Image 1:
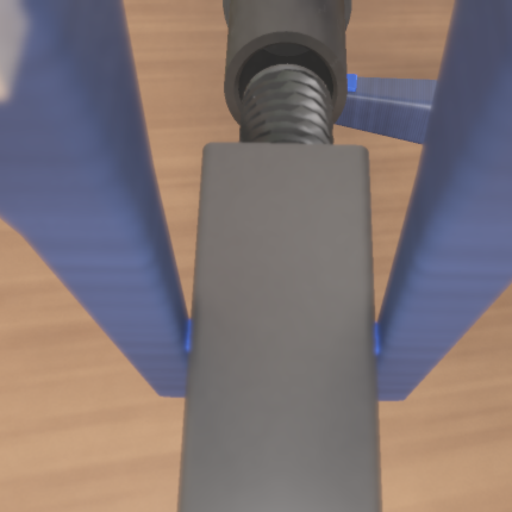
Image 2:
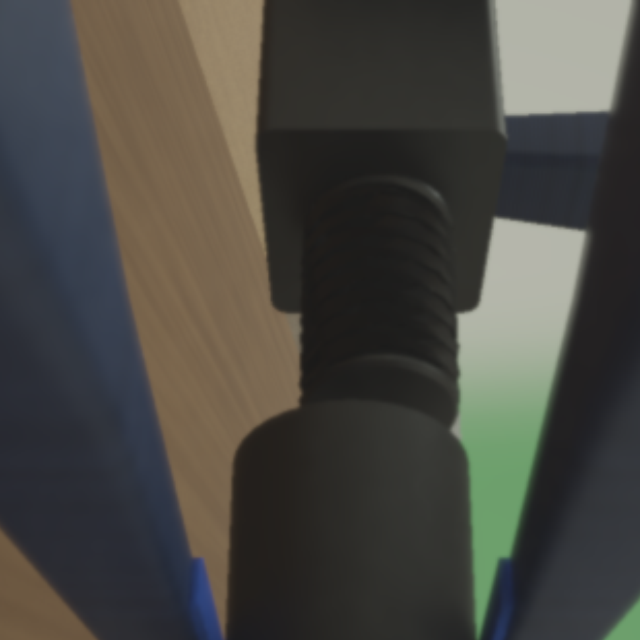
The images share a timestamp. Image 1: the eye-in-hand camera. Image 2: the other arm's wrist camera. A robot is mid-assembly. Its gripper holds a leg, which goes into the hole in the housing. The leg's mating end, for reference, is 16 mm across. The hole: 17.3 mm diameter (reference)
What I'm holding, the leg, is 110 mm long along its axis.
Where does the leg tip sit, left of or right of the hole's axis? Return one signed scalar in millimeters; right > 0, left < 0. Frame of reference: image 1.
0.2
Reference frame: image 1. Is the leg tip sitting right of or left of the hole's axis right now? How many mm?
0.2 mm right
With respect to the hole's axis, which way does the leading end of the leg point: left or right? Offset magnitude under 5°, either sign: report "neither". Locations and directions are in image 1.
neither
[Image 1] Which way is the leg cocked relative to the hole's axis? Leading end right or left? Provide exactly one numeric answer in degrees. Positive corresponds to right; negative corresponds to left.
0
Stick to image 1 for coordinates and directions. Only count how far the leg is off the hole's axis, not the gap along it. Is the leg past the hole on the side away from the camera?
No
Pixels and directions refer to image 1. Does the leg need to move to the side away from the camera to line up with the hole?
Yes
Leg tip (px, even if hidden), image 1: (286, 105)
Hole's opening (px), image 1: (285, 93)
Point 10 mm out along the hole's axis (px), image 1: (285, 134)
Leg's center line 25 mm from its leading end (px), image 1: (284, 219)
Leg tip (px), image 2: (379, 415)
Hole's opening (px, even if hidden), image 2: (350, 474)
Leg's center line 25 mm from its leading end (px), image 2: (377, 211)
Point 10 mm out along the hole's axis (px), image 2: (350, 385)
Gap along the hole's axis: 6.4 mm
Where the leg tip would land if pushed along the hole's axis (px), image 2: (380, 473)
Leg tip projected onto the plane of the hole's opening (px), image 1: (287, 79)
